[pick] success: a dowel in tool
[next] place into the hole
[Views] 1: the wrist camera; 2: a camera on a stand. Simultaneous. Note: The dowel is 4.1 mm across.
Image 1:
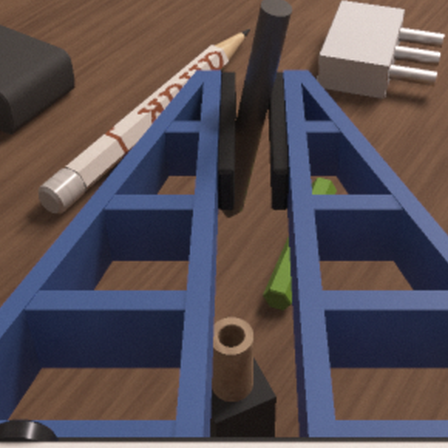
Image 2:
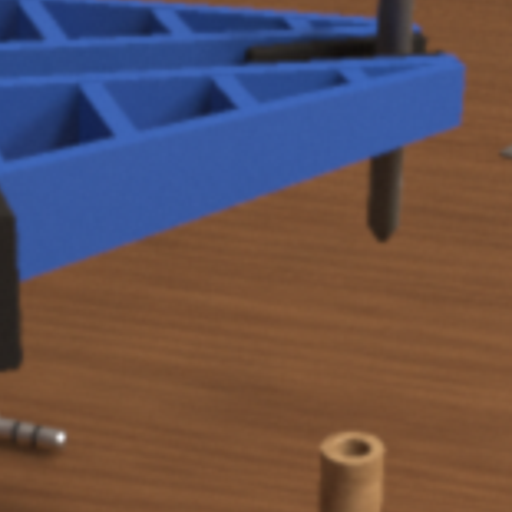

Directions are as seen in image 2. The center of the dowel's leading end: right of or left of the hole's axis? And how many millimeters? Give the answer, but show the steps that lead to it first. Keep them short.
Leading end at (381, 240), hole at (352, 447)
Gap along the axis ≈ 29.0 mm
Pushed straight in, it lands at (369, 444)
Its miss has a component of 17.2 px right
Scale that way ≈ 7.64 px/mm
Offset = 17.2 / 7.64 = 2.3 mm
So: 2.3 mm right
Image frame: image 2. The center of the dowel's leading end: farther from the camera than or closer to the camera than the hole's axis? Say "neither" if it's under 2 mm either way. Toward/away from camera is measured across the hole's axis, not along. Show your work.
Image 2: leading end at (381, 240), hole at (352, 447)
Image 1: leading end at (228, 214), hole at (231, 335)
Let g be the gap along the axis, d the offset away from image 2's camera, and s the offset to the right in image 2
s ≈ 2.3 mm
In image 2 it looks 25.7 mm out along the axis: 0.87 g + 0.5 d = 25.7
In image 1 it looks 0.0 mm across the axis (right is positive): -0.91 d + 0.42 s = 0.0
Solving: g = 28.9 mm, d = 1.1 mm
So: neither
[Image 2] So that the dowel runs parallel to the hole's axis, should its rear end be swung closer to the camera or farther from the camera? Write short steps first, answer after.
If it were straight, the dowel would be seen about 66° from end-on
It's seen about 56° from end-on
Its rear end leans 66 - 56 = 10° closer to the camera, so its leading end points farther from the camera
So: Farther
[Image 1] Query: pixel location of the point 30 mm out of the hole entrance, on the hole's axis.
(228, 221)
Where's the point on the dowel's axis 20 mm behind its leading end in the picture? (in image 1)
(249, 126)
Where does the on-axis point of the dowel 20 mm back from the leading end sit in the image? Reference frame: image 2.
(390, 97)
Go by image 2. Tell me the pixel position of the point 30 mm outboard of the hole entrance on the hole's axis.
(363, 235)
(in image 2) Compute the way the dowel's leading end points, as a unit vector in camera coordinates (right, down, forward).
[-0.01, 0.76, 0.65]
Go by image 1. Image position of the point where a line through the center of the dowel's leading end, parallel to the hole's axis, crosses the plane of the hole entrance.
(231, 324)
